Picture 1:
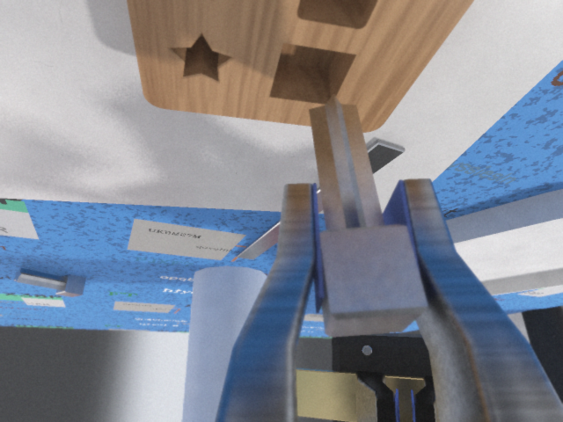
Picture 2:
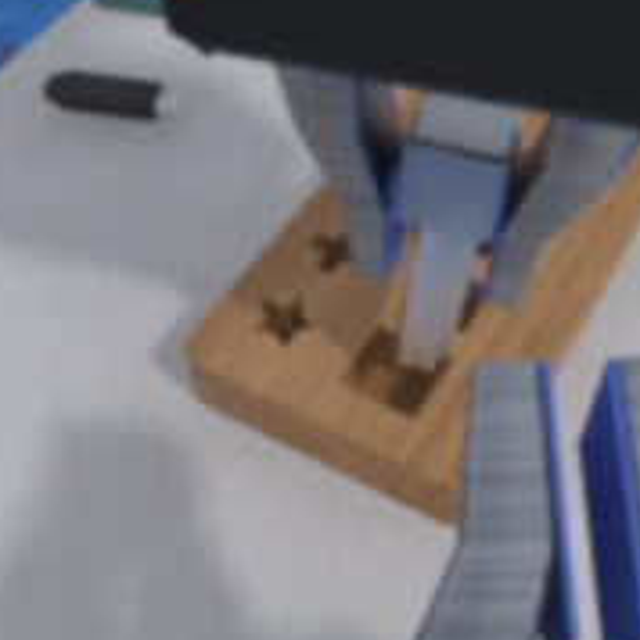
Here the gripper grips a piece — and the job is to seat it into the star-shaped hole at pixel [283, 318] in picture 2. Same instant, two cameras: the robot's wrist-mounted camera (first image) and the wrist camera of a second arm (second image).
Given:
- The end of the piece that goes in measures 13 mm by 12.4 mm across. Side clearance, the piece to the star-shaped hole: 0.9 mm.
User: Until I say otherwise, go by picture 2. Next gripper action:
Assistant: Swing the piece's rear end 4 degrees left and 4 degrees to the near side, pivoting on its tip. Twist it 15 degrees clockwise, as seen from its rear end. Shift the piece 31.2 mm left and 18.9 mm to the far side. Then push it straight in.
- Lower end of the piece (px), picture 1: (331, 112)
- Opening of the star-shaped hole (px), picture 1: (201, 61)
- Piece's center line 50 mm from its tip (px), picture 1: (364, 286)
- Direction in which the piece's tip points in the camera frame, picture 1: [-0.06, -0.86, 0.50]
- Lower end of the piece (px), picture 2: (420, 351)
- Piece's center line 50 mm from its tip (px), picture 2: (459, 160)
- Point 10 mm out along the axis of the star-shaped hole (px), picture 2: (281, 291)
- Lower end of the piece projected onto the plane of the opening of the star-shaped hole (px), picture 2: (417, 382)
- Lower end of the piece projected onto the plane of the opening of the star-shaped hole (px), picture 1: (328, 81)
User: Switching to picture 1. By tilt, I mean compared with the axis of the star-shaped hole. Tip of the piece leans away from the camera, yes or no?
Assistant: Yes
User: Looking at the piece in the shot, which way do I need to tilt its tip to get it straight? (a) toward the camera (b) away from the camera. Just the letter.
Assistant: a
